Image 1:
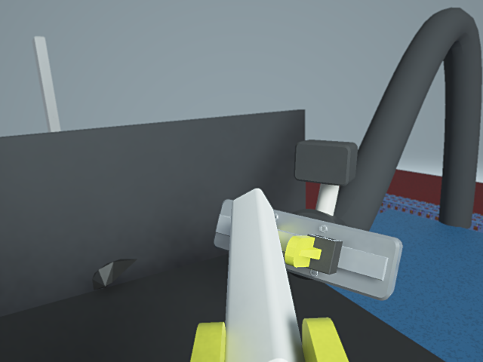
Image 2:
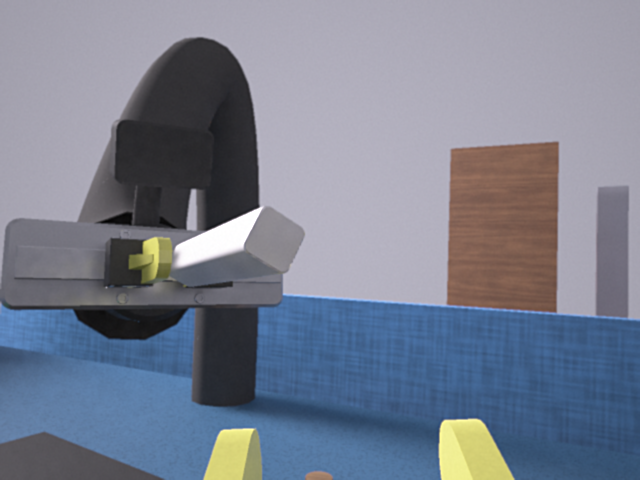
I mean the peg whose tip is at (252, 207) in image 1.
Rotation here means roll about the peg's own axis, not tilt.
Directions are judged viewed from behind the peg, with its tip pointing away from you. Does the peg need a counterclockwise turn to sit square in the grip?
No

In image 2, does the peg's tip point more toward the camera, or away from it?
Toward

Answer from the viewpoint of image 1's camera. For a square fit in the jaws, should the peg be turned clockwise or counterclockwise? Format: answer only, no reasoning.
Clockwise
